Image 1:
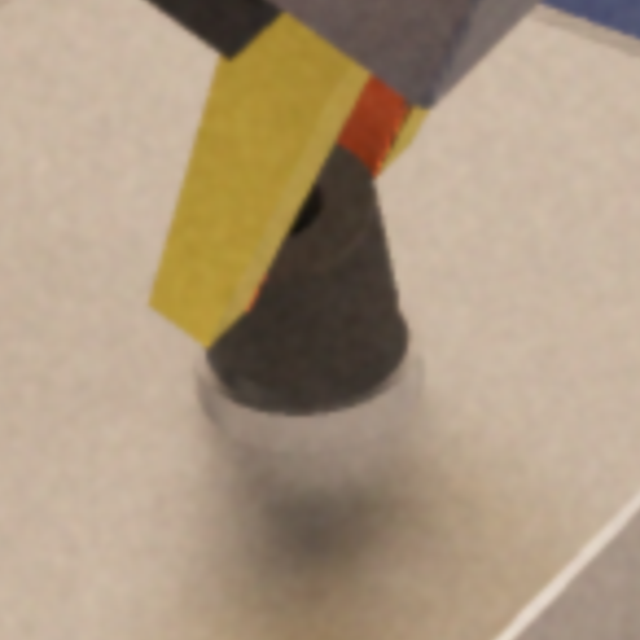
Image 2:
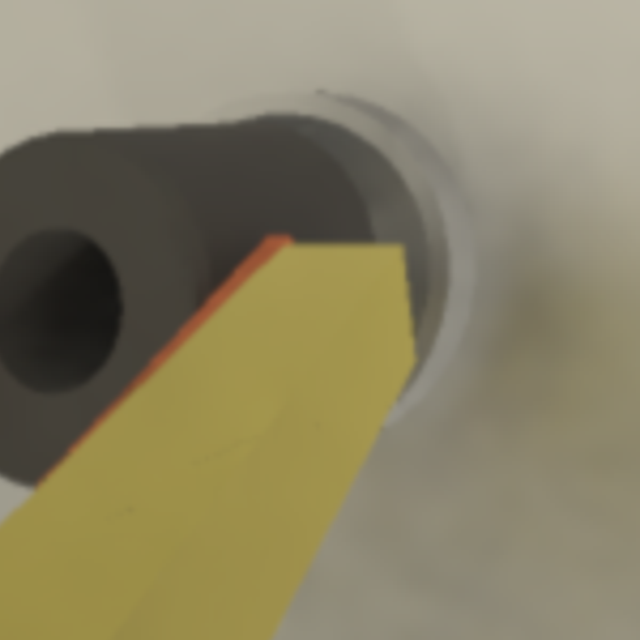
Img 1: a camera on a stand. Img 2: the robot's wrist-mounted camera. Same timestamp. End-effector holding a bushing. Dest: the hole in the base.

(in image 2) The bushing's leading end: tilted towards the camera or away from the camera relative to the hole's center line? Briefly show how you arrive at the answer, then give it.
If it were straight, the bushing would be seen about 25° from end-on
It's seen about 37° from end-on
Its back end leans 37 - 25 = 12° away from the camera, so its leading end points towards the camera
Answer: Towards
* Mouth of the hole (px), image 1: [307, 340]
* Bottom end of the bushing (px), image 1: [302, 312]
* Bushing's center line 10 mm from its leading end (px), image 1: [286, 243]
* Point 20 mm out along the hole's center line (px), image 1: [293, 172]
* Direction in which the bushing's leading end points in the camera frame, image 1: [0.14, 0.68, 0.73]
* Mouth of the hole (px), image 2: [274, 275]
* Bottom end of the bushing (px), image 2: [243, 279]
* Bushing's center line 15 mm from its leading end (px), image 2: [61, 309]
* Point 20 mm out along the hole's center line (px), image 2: [105, 304]
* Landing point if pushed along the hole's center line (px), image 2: [270, 274]
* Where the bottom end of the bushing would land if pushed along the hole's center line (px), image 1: [305, 342]

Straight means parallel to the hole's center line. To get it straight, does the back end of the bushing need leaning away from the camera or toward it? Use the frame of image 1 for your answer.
Away from the camera

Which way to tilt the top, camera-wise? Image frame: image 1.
Away from the camera.
